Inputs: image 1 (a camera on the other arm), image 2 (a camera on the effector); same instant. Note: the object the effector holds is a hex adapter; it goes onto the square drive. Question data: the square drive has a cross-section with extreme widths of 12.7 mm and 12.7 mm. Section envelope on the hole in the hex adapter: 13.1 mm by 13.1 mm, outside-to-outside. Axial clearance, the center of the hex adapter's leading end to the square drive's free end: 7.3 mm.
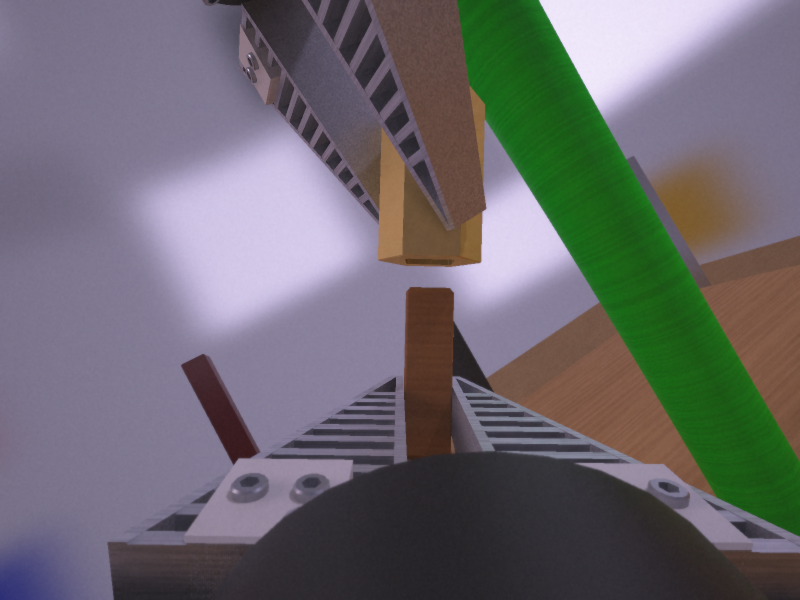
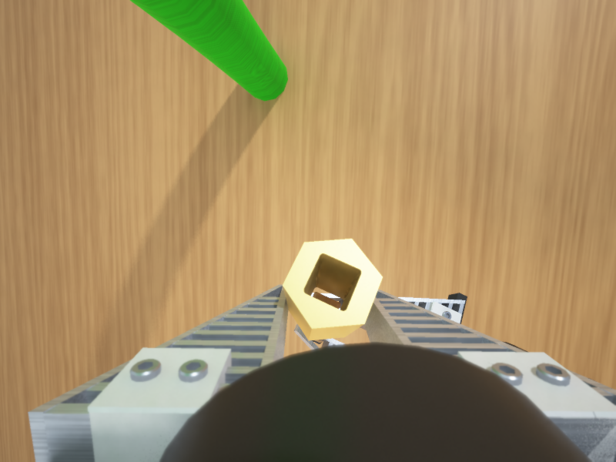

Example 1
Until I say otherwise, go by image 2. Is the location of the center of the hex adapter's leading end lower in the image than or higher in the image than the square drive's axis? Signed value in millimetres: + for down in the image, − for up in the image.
0.1
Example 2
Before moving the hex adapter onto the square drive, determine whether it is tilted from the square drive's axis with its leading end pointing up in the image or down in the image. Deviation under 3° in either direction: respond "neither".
neither
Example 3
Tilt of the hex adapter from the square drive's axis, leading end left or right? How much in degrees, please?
0°
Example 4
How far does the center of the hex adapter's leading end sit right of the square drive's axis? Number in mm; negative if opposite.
-0.1
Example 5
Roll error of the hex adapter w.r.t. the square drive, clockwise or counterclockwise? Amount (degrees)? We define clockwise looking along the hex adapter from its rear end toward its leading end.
0°
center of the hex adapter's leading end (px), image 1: (429, 261)
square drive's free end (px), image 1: (429, 288)
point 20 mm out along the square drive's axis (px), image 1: (430, 216)
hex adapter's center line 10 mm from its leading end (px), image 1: (430, 226)
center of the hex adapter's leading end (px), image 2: (323, 307)
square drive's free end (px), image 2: (322, 309)
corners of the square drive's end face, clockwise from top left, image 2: (316, 293), (338, 303), (328, 326), (306, 315)
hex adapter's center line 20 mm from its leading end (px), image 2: (326, 297)
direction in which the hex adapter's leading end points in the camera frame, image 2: [-0.02, 0.39, 0.92]
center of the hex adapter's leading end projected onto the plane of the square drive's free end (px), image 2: (322, 310)
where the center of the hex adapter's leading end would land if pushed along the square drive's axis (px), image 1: (428, 288)
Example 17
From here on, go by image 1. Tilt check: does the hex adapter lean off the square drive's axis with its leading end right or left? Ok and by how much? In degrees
0°
